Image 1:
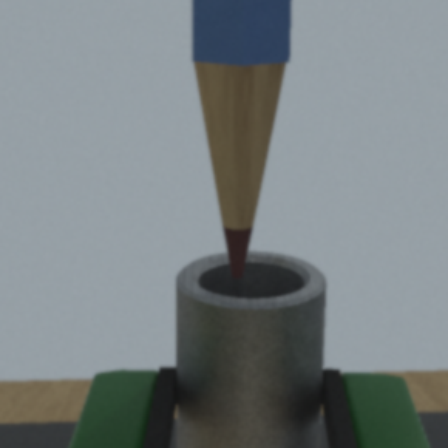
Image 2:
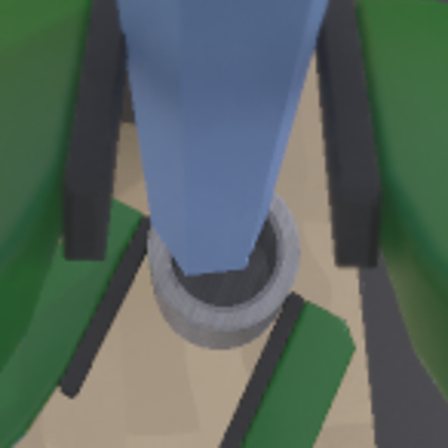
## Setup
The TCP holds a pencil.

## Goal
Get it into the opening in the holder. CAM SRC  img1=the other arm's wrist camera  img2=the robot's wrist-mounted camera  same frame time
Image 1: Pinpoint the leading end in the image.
(237, 276)
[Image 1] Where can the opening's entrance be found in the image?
(251, 275)
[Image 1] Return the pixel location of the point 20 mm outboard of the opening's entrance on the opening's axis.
(254, 88)
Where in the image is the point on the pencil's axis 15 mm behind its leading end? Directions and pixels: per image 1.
(239, 137)
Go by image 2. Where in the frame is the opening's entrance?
(223, 248)
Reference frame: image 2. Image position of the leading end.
(207, 248)
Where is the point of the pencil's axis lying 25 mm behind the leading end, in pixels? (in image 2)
(210, 215)
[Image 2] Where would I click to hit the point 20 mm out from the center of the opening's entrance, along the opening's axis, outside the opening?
(227, 223)
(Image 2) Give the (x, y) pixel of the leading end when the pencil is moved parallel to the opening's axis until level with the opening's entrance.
(207, 248)
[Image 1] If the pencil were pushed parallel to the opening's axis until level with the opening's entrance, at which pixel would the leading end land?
(237, 277)
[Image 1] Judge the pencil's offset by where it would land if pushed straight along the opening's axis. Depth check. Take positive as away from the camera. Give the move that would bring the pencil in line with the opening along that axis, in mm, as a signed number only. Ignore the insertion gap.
+1
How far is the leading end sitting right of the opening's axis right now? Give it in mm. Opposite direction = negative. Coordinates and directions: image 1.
-1
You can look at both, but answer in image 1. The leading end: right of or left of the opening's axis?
Left
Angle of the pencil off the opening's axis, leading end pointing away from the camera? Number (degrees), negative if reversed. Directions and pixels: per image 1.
0.0
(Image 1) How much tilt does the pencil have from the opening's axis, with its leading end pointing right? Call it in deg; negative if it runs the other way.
0.0
